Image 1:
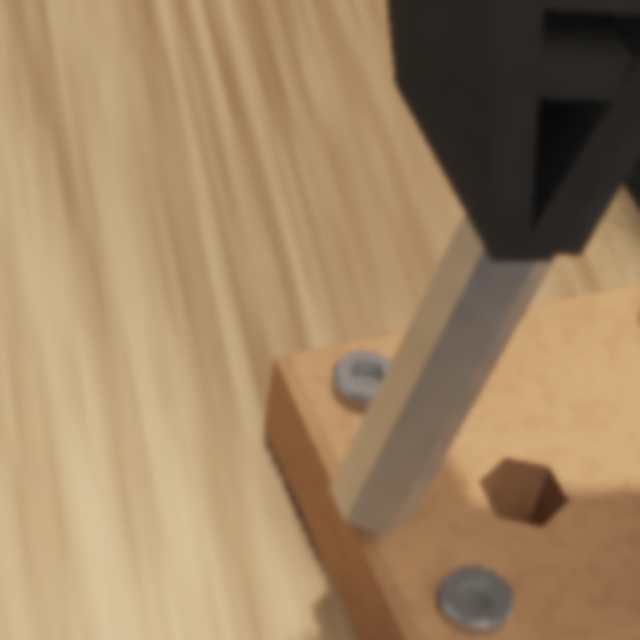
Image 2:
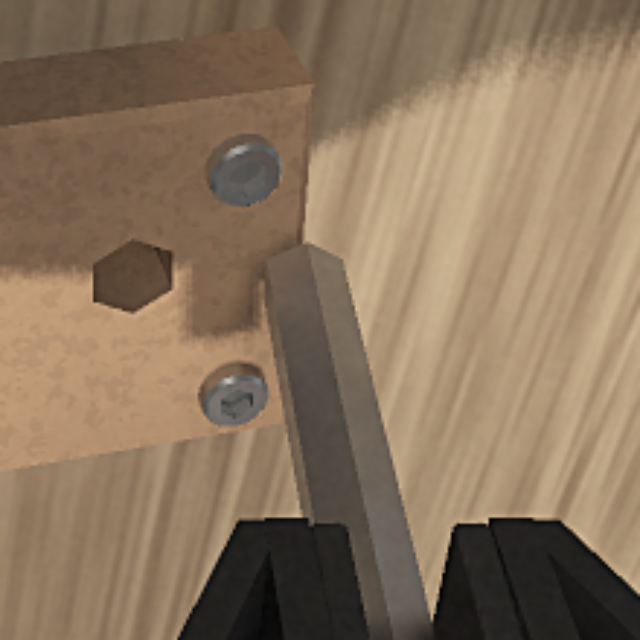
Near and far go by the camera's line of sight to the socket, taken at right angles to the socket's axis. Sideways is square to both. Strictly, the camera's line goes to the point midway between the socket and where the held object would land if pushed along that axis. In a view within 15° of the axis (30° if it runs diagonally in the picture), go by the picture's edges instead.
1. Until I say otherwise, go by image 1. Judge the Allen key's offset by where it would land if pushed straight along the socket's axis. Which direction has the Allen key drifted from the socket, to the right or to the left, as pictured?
It has drifted to the left.

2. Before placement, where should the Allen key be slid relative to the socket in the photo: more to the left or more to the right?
It should be slid more to the right.

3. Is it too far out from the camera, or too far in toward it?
Too far in toward the camera, 7 mm.

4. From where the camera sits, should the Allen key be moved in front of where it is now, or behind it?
behind

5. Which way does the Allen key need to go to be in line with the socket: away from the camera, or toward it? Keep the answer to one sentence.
It needs to go away from the camera.

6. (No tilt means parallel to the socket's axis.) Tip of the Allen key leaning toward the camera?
Yes

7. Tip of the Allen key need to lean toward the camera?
No

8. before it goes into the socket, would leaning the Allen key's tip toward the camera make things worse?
yes

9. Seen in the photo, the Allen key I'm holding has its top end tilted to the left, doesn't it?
No

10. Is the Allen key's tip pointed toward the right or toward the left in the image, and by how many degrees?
Toward the left, 9°
